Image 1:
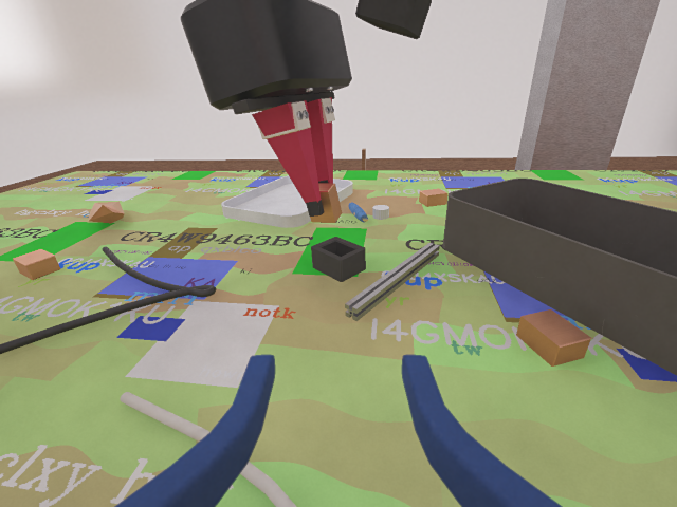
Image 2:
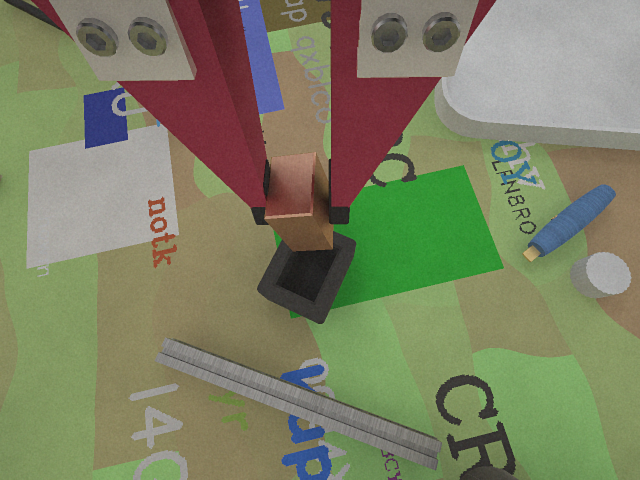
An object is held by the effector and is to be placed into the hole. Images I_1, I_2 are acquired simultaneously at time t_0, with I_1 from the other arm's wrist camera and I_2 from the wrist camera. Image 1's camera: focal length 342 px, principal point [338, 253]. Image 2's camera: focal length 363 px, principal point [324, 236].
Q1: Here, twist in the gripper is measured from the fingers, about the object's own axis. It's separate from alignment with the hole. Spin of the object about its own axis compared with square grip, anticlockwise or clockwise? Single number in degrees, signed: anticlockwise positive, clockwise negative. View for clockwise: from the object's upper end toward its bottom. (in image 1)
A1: -2.0
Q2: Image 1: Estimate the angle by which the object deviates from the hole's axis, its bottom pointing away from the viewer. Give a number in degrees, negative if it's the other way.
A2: +9.0
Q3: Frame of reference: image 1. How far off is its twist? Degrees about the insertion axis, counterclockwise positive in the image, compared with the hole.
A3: +23.5
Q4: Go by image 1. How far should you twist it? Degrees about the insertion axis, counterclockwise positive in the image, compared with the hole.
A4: -23.5
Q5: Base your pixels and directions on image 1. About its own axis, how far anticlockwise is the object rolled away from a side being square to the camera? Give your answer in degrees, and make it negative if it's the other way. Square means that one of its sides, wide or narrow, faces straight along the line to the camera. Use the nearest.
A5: -30.5
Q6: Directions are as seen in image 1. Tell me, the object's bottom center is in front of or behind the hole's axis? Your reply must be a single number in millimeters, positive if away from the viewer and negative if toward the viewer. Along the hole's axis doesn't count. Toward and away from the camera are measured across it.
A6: +7.8
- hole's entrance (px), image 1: [338, 247]
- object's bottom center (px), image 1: [326, 218]
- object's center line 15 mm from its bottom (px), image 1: [322, 202]
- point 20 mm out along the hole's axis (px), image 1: [337, 225]
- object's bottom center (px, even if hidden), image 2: [314, 223]
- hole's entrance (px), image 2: [307, 265]
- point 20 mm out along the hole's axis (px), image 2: [303, 253]
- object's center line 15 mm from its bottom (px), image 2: [302, 204]
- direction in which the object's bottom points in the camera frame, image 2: [0.23, 0.38, 0.89]
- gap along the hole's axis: 23.6 mm
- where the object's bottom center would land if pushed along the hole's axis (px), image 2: [317, 242]
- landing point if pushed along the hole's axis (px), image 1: [328, 244]
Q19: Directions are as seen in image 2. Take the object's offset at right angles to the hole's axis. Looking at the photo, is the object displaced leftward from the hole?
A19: No
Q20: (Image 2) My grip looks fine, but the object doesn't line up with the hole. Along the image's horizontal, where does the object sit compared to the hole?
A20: To the right of it.
